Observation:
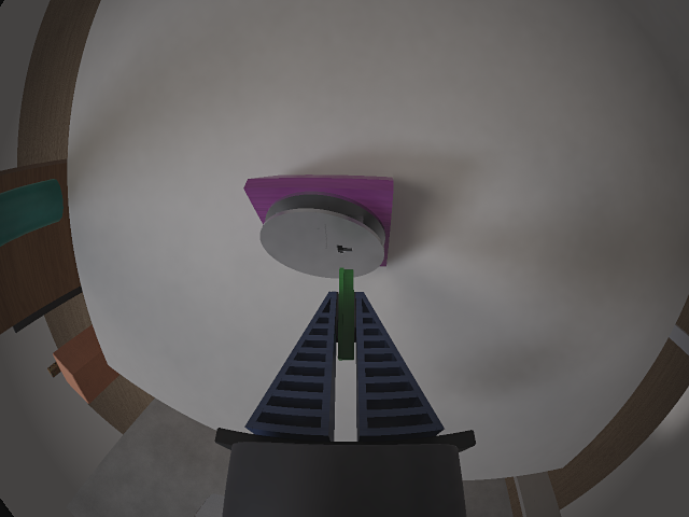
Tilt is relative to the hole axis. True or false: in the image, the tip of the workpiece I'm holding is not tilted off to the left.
False
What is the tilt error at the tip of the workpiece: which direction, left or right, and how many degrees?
Left, 7°
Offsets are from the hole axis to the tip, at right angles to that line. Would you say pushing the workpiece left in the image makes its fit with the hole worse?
No
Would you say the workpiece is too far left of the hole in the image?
No
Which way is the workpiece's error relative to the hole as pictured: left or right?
Right
